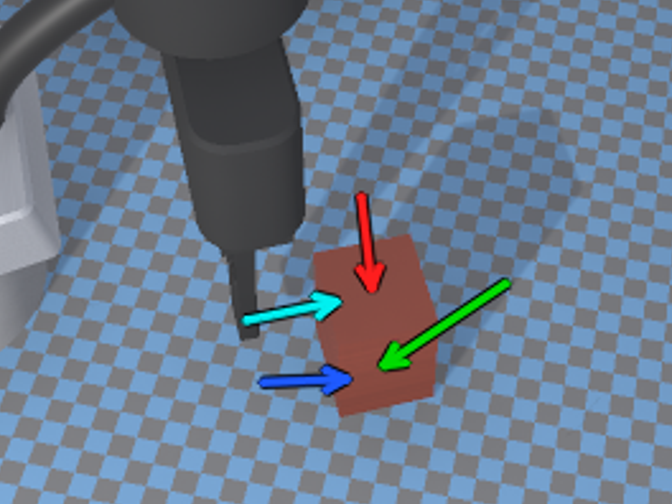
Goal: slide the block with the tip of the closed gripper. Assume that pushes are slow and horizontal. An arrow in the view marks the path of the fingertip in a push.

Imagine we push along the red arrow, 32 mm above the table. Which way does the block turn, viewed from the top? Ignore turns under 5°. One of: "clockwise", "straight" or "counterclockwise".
straight
